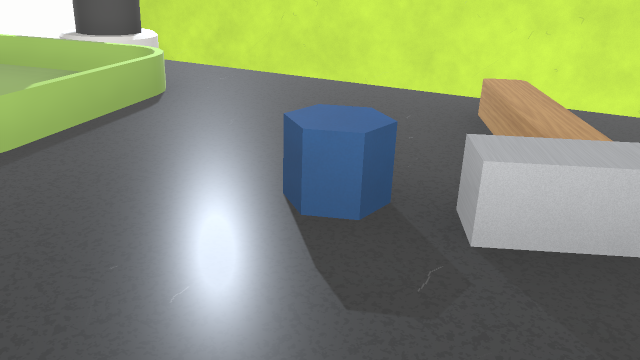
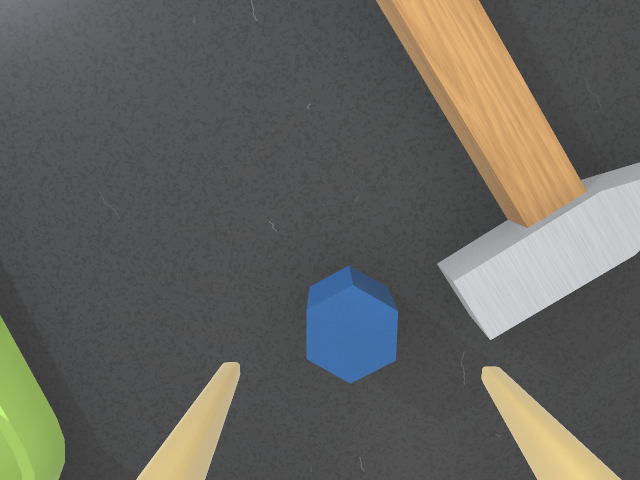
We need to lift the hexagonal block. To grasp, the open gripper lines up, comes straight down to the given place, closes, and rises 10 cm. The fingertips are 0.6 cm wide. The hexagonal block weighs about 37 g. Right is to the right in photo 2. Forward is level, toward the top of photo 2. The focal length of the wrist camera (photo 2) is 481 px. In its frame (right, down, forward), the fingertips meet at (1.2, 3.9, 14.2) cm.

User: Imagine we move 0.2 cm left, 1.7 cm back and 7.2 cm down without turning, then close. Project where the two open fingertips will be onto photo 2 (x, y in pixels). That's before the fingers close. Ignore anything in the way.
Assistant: (265, 330) and (423, 333)

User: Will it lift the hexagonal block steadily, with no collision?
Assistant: Yes
